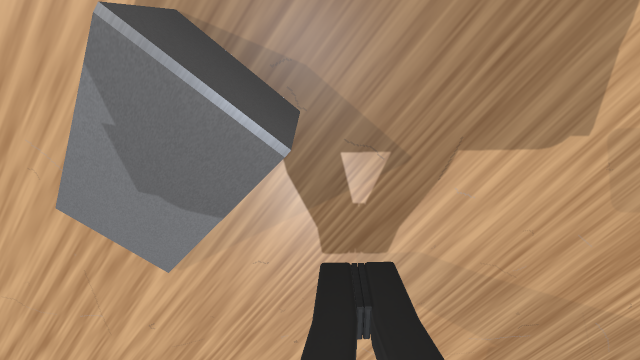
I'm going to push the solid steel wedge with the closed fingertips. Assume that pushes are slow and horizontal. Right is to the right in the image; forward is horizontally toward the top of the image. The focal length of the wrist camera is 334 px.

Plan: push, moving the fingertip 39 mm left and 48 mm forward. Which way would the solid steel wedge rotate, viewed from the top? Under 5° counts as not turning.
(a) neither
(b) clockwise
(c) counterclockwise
c

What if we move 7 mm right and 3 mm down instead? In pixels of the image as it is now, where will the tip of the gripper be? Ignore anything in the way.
(377, 270)

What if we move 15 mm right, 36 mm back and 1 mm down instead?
(392, 355)
